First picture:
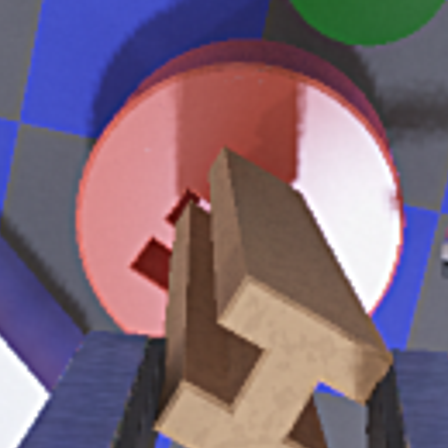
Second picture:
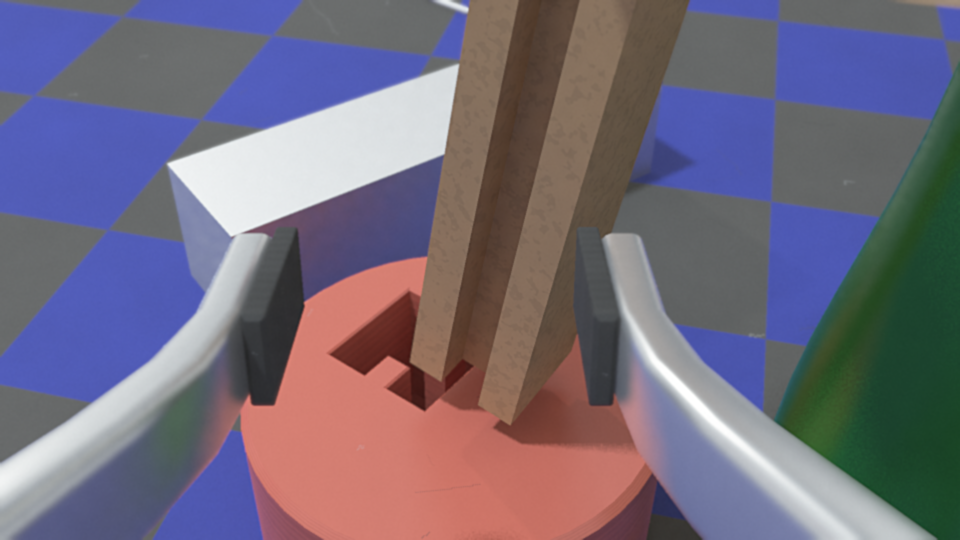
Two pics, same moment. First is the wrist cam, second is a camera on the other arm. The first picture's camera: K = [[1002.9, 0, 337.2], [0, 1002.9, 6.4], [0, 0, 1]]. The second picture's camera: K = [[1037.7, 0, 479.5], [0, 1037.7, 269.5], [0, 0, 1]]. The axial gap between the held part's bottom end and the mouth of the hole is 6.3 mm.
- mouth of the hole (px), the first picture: (199, 256)
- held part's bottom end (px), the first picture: (239, 208)
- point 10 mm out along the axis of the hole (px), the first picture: (194, 275)
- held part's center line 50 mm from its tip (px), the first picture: (251, 269)
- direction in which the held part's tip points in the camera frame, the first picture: [-0.14, 0.00, 0.99]
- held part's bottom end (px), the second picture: (491, 358)
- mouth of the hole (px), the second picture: (416, 345)
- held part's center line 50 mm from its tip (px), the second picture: (550, 126)
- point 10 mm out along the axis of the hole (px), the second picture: (415, 304)
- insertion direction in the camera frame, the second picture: [-0.01, 0.77, 0.64]
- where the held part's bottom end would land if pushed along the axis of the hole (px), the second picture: (491, 384)
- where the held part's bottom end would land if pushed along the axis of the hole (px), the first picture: (241, 198)

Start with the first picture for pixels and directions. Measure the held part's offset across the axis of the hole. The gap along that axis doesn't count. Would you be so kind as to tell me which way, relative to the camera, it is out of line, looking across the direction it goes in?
Toward the camera

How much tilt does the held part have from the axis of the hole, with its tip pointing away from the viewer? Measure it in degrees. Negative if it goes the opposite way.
9

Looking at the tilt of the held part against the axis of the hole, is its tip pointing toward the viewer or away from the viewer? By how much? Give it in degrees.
away, 9°

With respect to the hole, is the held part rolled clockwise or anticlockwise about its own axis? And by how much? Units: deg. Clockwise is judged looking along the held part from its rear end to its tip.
anticlockwise, 4°

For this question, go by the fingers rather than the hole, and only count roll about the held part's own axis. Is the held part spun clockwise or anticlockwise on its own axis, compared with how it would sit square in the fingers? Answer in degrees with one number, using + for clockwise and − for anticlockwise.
28

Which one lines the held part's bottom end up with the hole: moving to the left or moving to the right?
left

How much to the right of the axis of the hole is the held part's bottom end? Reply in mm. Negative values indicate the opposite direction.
6

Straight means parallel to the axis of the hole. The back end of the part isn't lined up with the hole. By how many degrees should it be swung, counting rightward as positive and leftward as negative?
-4°

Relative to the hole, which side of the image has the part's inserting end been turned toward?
Left

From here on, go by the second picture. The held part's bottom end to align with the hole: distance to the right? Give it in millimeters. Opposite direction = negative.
-13
